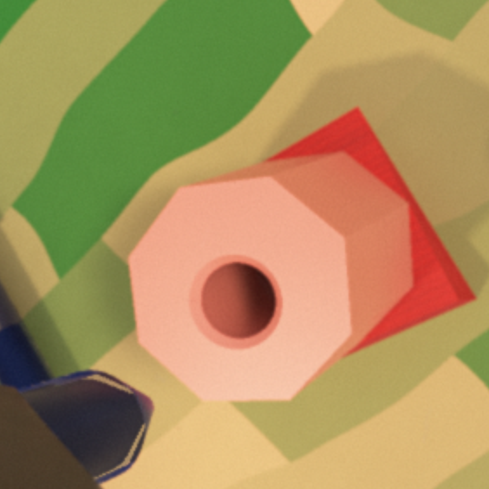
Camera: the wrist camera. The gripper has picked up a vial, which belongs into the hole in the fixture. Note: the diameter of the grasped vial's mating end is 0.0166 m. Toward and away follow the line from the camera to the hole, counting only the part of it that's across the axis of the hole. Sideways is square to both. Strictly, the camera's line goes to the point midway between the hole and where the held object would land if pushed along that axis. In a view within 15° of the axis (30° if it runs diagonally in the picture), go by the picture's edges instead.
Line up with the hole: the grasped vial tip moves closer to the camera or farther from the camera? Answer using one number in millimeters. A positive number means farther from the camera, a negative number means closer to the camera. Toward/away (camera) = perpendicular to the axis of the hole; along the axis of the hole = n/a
14.0
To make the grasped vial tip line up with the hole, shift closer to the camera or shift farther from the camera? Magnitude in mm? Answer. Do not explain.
14.0 mm farther
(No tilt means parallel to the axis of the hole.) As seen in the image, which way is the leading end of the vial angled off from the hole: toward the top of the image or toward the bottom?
bottom
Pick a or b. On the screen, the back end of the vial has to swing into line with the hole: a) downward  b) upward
a
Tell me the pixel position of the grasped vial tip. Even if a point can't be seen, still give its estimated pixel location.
[142, 406]
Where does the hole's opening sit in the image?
[234, 302]
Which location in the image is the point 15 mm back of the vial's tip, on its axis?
[93, 425]
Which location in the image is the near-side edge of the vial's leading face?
[152, 401]
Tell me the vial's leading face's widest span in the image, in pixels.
26
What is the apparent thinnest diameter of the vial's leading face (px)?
23
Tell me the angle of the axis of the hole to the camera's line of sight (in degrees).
23.6
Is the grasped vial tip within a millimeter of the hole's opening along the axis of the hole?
No
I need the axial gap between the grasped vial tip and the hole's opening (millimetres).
82.0
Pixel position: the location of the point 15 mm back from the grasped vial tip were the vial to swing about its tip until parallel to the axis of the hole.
[98, 434]
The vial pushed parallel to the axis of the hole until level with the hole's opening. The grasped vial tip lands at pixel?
[307, 301]
